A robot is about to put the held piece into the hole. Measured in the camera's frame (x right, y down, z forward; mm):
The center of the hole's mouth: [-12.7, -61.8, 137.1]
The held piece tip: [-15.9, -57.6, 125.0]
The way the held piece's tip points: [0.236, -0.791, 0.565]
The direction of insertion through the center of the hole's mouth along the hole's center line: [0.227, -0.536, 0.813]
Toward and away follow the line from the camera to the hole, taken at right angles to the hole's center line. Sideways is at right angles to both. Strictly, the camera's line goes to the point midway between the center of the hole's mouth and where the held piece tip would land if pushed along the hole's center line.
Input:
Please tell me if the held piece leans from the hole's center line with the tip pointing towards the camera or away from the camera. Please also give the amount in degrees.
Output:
Towards, 10 degrees
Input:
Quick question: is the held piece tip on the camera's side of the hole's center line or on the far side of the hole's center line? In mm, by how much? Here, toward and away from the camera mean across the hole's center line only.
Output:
Camera's side, 1.2 mm
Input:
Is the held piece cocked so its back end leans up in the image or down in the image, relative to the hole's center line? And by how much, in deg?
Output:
Down, 18 degrees
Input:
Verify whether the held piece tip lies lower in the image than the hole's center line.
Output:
No
